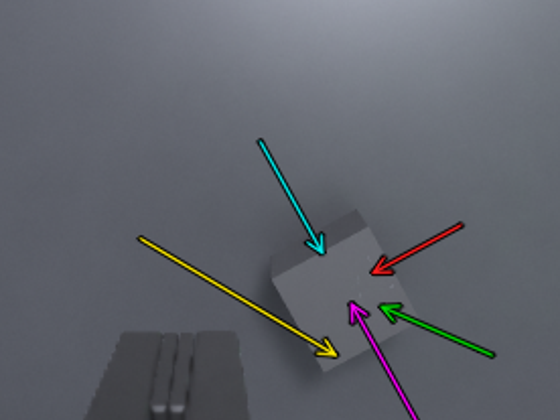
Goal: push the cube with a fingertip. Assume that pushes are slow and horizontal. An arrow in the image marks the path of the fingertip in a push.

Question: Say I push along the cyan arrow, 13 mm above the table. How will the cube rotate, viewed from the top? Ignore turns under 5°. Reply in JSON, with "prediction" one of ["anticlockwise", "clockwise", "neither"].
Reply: {"prediction": "neither"}
